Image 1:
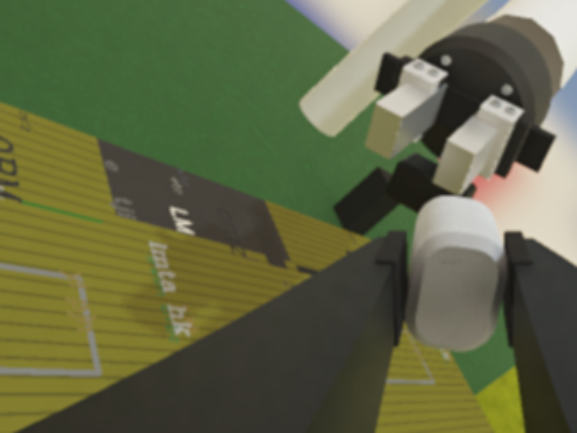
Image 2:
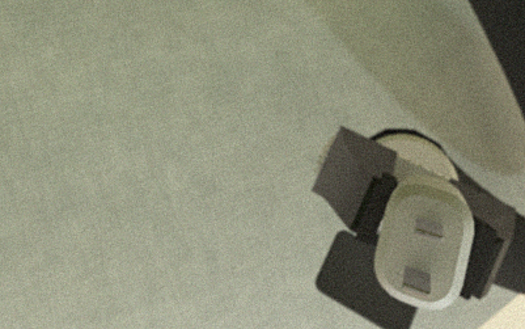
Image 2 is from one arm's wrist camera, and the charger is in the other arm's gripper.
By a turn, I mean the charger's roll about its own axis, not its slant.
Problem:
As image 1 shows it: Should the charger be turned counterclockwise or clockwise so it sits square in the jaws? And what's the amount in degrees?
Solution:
Counterclockwise, 10 degrees

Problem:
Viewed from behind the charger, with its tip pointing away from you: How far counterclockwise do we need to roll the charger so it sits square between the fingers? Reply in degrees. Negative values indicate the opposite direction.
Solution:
10
